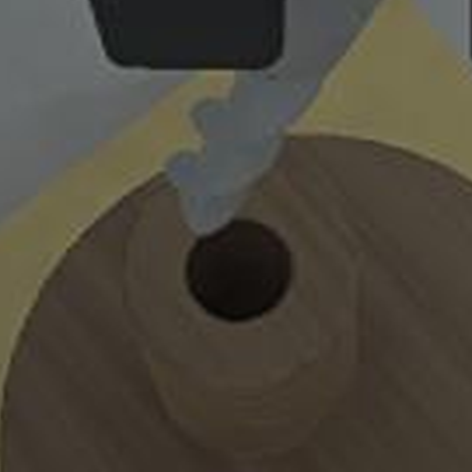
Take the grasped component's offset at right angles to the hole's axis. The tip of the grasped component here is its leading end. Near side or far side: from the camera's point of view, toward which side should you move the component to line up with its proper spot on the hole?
Near side
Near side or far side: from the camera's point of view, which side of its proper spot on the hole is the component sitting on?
Far side
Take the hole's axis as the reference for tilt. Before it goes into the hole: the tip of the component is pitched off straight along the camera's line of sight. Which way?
Away from the lens
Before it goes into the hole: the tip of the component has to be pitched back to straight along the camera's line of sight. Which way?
Toward the lens
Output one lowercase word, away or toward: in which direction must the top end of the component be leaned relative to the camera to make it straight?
away
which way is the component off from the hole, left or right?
left
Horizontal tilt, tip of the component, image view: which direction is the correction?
Right
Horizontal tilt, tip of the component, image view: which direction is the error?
Left
